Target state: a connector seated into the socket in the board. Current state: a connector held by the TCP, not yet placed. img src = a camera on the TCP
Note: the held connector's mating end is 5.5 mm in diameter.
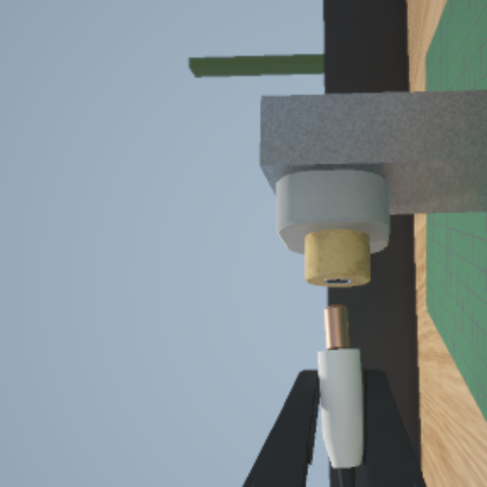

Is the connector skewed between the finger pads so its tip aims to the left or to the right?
Left
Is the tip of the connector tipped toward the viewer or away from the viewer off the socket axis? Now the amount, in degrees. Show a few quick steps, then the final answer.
If it were straight, the connector would be seen about 82° from end-on
It's seen about 82° from end-on
Its tail end leans 82 - 82 = 0°
=> 0 deg
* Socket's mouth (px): [338, 281]
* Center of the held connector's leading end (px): [335, 306]
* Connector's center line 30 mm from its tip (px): [344, 431]
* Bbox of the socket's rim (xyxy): [326, 279, 349, 283]
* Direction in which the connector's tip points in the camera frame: [-0.08, -0.98, 0.19]
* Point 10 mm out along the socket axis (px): [338, 318]
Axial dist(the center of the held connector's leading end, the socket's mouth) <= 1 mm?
No
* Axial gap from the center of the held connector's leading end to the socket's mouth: 8.1 mm
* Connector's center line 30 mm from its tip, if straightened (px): [336, 432]
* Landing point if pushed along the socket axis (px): [335, 273]
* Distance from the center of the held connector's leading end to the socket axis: 10.1 mm
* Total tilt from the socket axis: 3 deg
